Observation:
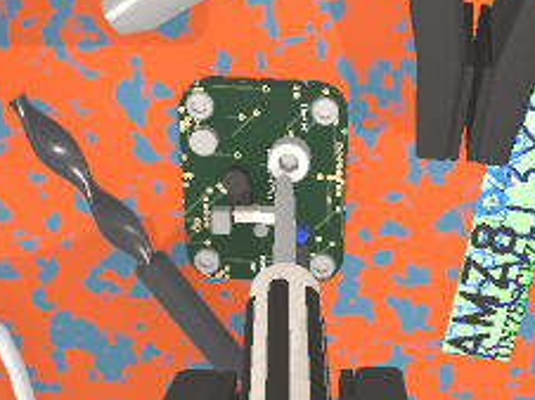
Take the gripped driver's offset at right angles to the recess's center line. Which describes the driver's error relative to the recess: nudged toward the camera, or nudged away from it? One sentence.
It's nudged away from the camera.

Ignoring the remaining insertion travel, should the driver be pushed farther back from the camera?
No.

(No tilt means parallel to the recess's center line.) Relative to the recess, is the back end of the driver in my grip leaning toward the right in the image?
Yes
